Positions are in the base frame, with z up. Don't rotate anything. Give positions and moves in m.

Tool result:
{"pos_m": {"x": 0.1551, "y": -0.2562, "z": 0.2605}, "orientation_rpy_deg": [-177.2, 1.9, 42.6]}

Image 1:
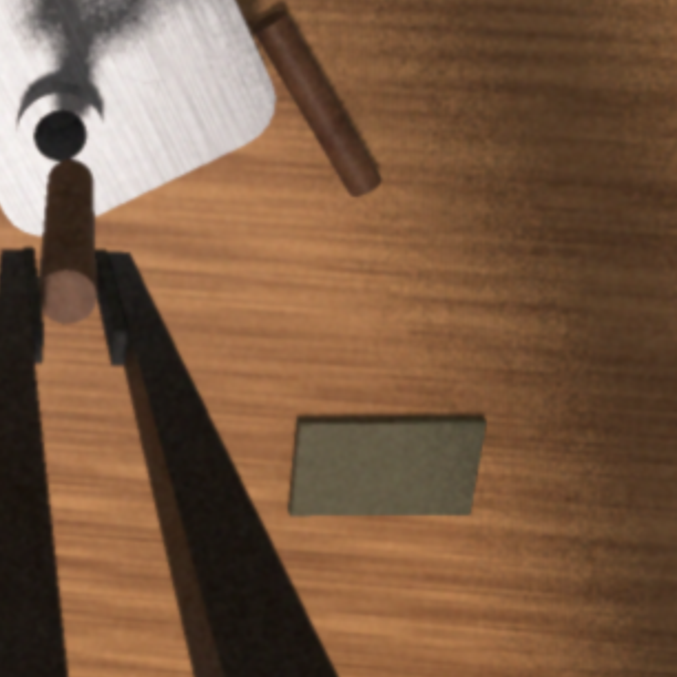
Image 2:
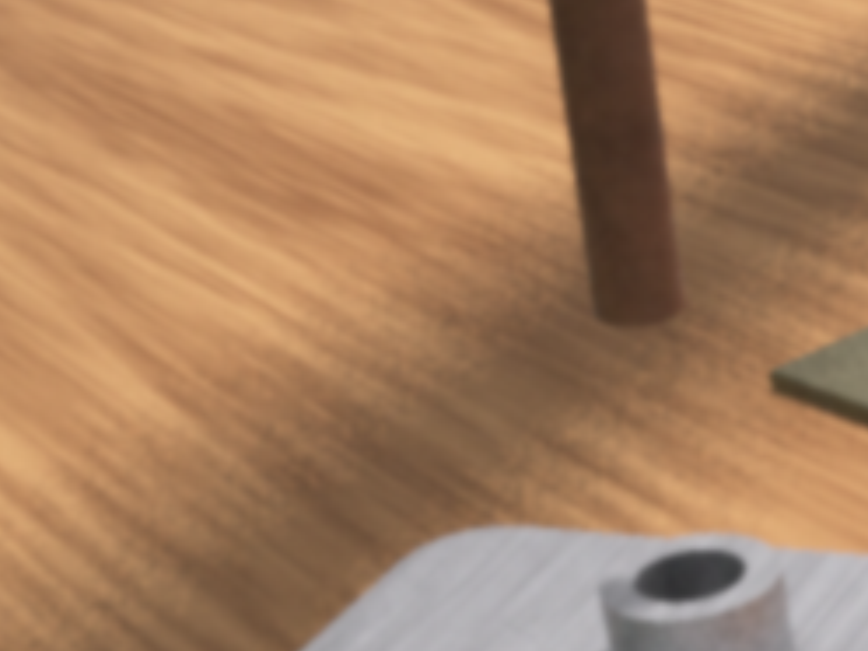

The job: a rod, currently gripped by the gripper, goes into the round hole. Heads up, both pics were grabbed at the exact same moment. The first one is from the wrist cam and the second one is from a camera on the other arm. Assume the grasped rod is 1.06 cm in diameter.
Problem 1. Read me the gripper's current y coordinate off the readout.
-0.2562 m
